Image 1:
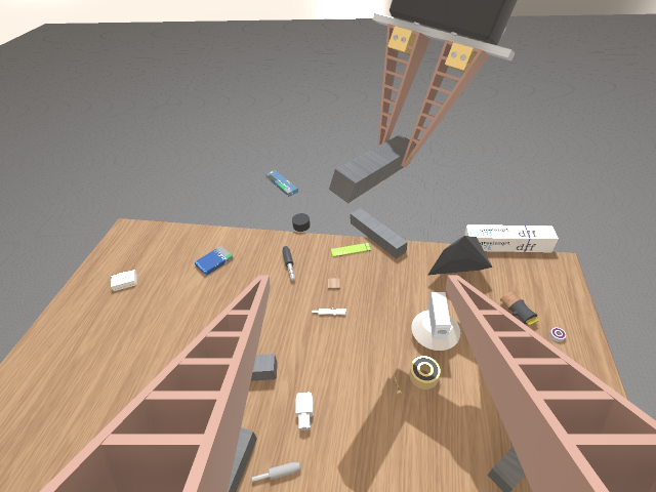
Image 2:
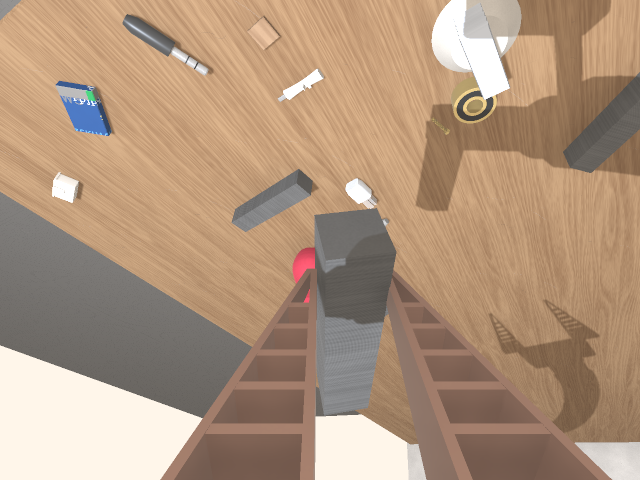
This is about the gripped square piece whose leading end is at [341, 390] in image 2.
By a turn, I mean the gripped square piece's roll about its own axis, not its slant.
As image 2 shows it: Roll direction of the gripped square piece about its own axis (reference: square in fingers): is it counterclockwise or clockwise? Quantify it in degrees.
10° counterclockwise
